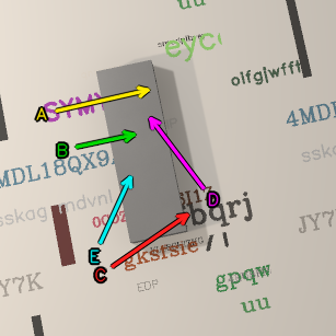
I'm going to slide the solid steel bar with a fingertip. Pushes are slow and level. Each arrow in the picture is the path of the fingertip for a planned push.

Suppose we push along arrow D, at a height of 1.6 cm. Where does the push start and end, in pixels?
From (203, 188) to (150, 118)

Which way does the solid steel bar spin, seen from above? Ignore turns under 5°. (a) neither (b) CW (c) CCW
c
